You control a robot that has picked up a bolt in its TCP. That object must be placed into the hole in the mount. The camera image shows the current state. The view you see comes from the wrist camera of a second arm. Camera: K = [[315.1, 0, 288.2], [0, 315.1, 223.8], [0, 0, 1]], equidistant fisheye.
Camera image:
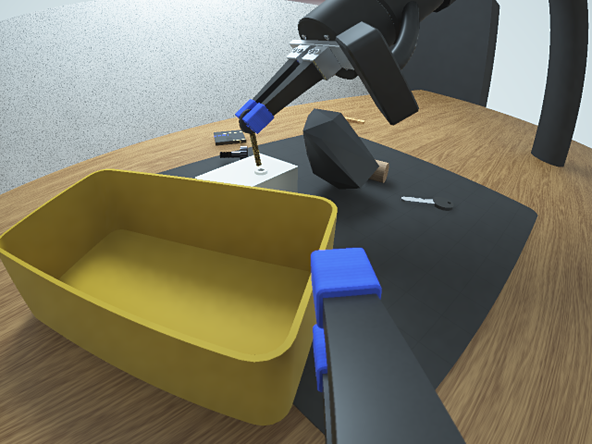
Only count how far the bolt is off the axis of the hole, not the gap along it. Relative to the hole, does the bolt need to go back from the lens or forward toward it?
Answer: Back from the lens, 13.2 mm.
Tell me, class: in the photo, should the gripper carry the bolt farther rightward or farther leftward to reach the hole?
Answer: It should carry it farther rightward.
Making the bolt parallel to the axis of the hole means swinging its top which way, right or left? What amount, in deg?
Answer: 10 deg right
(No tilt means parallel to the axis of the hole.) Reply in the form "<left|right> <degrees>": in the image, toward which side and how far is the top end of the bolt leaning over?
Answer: left 10
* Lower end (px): (258, 165)
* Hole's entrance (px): (261, 169)
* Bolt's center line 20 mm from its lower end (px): (254, 142)
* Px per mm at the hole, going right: 1.2
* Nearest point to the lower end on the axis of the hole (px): (260, 159)
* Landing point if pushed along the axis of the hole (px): (259, 176)
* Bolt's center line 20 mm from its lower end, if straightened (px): (258, 141)
